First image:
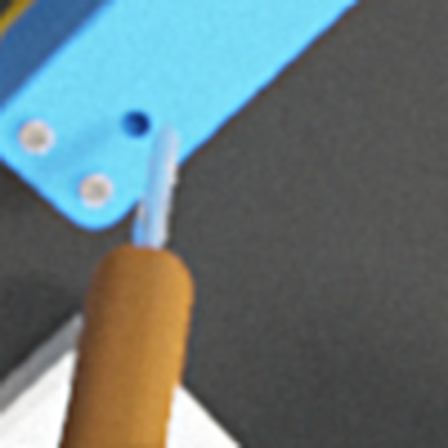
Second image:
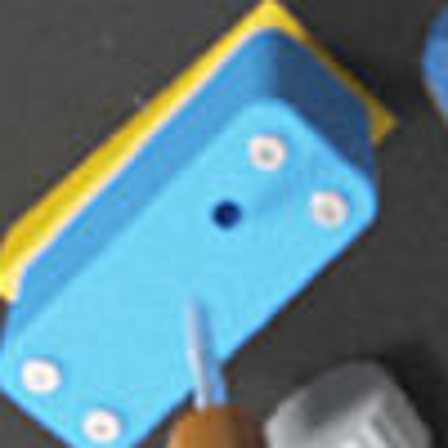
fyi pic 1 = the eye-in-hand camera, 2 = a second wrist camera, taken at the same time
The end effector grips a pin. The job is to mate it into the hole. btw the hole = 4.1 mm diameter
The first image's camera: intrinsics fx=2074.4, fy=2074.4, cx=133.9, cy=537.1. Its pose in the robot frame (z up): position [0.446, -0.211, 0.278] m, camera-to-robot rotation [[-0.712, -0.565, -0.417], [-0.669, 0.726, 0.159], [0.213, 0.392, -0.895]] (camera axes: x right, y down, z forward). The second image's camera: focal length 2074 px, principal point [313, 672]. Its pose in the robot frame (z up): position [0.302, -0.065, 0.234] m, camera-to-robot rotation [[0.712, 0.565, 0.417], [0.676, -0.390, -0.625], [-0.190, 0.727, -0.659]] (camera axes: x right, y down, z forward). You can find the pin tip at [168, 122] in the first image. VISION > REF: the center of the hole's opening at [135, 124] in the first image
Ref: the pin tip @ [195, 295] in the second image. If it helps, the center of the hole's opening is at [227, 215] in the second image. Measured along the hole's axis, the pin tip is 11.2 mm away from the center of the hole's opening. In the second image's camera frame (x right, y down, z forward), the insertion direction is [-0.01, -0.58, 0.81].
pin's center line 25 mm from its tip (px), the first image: [150, 225]
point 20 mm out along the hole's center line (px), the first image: [137, 197]
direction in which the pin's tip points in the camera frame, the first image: [0.09, -0.60, 0.79]
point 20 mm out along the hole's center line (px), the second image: [223, 287]
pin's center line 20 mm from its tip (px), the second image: [207, 370]
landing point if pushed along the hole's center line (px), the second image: [198, 255]
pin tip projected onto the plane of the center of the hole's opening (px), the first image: [165, 83]
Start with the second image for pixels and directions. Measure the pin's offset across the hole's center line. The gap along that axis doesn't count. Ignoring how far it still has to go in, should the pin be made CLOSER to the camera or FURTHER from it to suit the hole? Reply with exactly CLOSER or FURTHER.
CLOSER
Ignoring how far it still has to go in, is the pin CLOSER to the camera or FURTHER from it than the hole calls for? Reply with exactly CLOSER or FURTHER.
FURTHER
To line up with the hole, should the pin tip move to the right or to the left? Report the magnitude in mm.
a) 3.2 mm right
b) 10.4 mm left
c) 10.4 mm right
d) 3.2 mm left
a
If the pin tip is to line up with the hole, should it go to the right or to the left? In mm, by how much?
3.2 mm right
